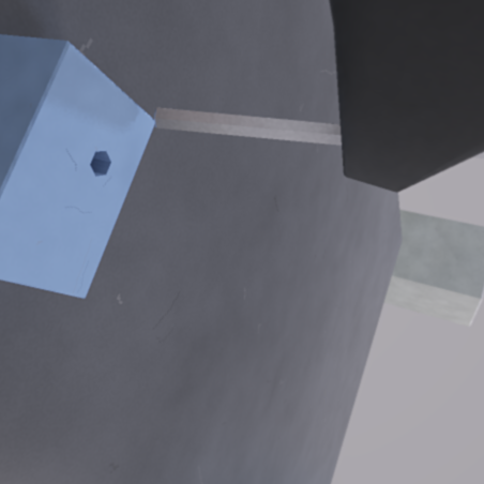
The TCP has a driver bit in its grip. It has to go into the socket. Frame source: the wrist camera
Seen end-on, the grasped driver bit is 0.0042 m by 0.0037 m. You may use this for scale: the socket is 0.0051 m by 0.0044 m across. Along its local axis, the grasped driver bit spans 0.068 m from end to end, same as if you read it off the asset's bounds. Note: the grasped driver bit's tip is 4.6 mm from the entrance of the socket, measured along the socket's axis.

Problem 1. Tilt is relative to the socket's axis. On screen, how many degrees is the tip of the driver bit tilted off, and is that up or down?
5°, down
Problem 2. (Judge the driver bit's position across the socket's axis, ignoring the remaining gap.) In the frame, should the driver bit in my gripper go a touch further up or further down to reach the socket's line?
down
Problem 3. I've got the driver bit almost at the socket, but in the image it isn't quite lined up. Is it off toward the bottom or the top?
top
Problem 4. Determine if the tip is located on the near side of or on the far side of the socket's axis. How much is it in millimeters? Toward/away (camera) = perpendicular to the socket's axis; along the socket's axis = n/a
Far side, 7.7 mm
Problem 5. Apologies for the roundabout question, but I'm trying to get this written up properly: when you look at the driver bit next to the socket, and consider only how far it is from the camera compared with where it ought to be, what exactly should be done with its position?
Move it closer to the camera
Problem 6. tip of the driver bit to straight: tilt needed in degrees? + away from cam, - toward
+21°
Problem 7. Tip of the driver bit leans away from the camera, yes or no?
No
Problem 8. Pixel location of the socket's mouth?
(100, 163)
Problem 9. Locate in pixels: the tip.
(157, 117)
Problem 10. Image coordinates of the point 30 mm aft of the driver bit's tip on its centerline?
(315, 132)
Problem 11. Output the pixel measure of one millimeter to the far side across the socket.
4.2
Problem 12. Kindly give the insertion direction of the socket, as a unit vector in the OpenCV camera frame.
[-0.90, -0.22, 0.37]
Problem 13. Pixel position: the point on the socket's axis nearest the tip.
(120, 167)
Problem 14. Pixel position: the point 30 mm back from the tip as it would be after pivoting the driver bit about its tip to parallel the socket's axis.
(303, 141)
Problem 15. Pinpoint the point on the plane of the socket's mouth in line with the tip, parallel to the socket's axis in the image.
(137, 114)
